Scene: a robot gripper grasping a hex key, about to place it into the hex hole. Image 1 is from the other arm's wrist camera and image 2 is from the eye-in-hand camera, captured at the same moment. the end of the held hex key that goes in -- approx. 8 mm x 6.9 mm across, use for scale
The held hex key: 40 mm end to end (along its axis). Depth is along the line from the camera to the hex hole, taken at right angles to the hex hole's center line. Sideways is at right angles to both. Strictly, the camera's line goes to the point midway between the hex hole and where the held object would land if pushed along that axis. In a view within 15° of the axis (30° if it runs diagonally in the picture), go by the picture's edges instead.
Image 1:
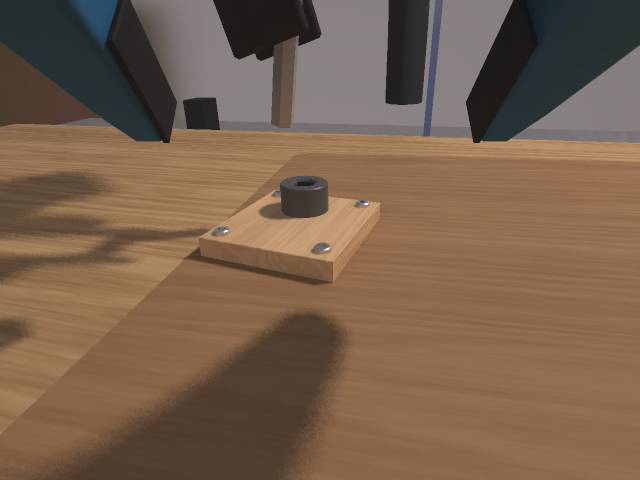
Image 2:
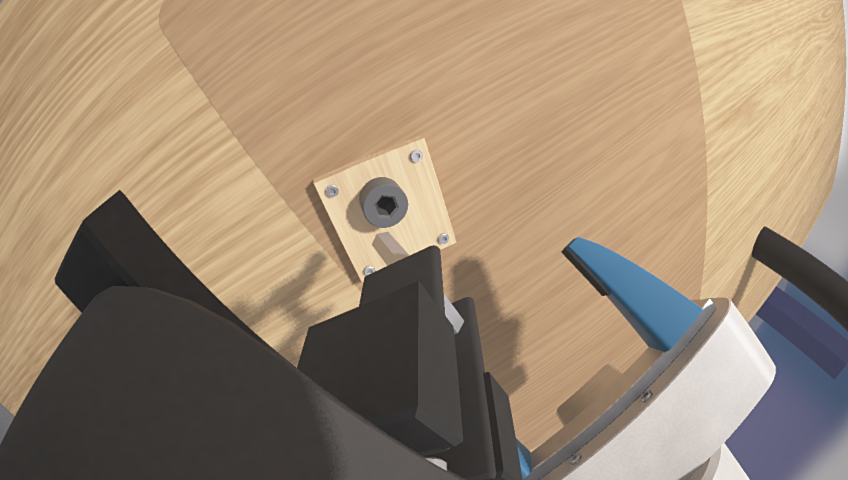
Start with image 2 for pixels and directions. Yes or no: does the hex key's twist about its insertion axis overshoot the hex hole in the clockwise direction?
No
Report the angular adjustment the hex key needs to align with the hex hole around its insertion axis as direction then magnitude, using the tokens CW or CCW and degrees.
CW 13
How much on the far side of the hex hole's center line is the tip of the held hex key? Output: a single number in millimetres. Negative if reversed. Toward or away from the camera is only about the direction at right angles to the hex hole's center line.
+1.6
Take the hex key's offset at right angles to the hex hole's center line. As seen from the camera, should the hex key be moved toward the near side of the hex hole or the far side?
near
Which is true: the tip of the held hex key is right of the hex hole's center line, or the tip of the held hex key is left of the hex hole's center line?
left
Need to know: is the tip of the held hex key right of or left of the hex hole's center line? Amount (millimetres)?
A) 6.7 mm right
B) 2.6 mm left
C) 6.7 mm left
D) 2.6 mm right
C
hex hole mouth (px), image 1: (304, 182)
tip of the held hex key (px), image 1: (282, 125)
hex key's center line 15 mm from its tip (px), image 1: (284, 79)
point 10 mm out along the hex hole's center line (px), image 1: (302, 155)
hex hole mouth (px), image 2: (386, 206)
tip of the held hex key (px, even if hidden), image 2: (382, 241)
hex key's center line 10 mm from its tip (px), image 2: (393, 254)
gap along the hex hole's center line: 20.4 mm
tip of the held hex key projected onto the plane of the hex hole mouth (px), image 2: (372, 218)
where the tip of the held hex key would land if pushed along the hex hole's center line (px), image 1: (285, 182)
